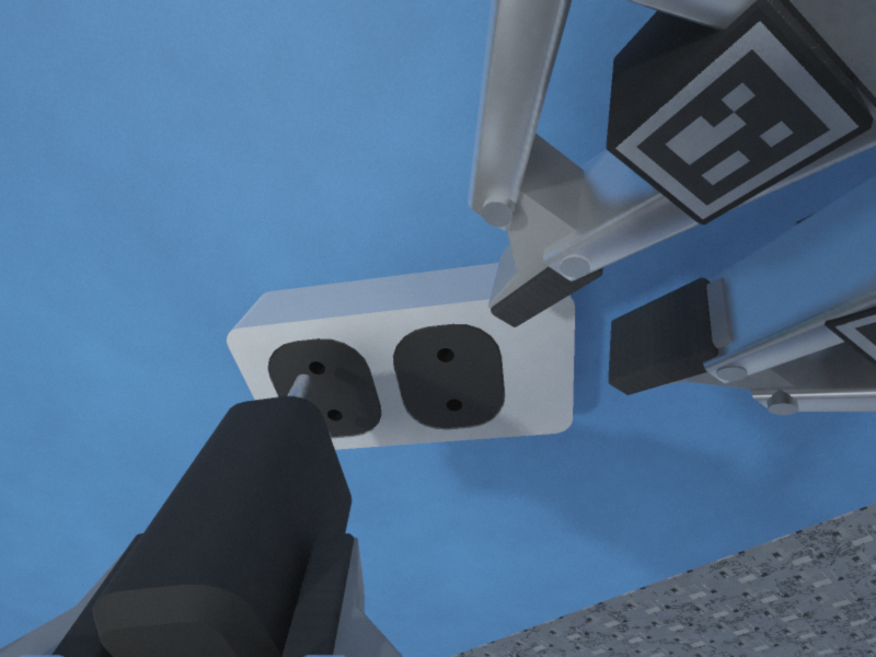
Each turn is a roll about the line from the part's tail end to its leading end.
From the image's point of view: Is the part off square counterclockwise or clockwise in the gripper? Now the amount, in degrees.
counterclockwise, 9°
